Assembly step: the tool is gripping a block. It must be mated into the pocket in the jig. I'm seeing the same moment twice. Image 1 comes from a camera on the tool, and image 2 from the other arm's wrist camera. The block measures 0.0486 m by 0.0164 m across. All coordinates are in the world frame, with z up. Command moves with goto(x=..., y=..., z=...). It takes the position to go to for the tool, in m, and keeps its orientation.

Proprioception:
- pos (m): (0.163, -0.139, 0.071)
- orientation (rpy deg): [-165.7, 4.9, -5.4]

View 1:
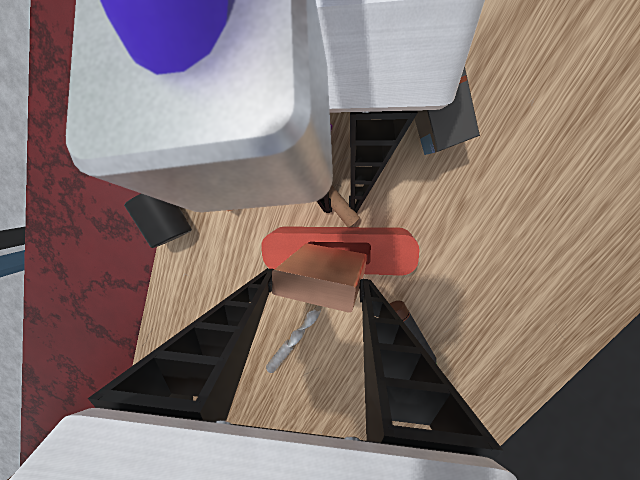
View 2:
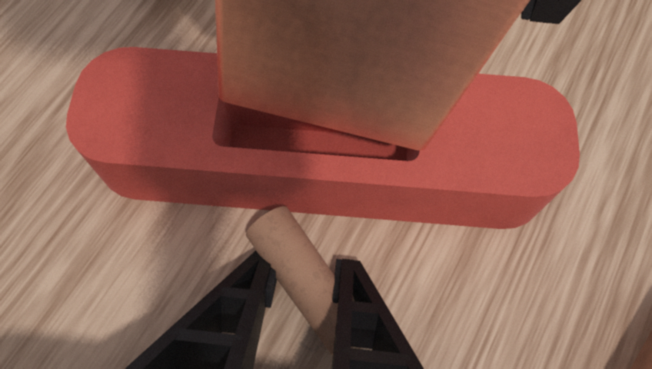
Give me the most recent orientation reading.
[-165.7, 4.9, -5.4]

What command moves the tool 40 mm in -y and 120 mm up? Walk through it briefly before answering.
Now at (0.163, -0.139, 0.071)
Move by (0.000, -0.040, 0.120)
x: 0.163 + 0.000 = 0.163
y: -0.139 - 0.040 = -0.179
z: 0.071 + 0.120 = 0.191
So: goto(x=0.163, y=-0.179, z=0.191)
